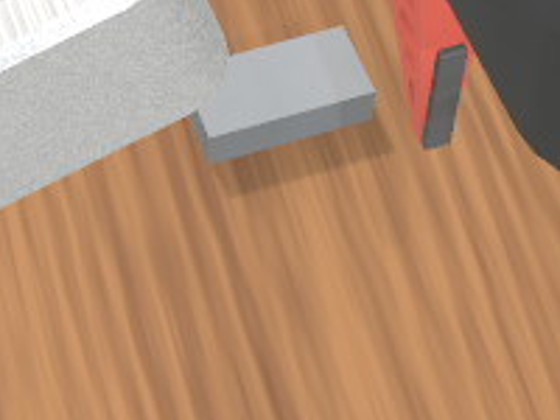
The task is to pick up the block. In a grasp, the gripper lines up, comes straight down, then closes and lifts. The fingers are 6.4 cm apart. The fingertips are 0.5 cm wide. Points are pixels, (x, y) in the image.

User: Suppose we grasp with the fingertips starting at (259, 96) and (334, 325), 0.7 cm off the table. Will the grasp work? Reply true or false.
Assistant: false
